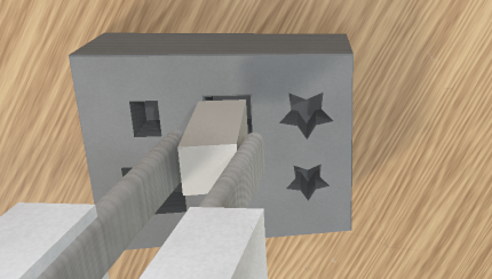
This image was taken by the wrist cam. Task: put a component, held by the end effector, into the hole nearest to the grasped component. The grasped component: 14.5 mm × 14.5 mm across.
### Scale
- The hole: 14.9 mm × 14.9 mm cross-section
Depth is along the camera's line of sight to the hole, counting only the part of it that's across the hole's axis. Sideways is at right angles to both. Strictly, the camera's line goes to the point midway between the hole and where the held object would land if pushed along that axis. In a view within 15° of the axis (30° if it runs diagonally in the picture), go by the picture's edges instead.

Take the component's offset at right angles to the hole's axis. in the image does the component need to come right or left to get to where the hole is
right
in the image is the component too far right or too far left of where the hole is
too far left
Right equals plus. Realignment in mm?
1.0 mm
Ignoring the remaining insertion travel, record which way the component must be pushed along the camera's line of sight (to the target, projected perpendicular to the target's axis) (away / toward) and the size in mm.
Away, 2.4 mm
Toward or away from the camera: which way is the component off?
Toward the camera
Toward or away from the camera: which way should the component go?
Away from the camera
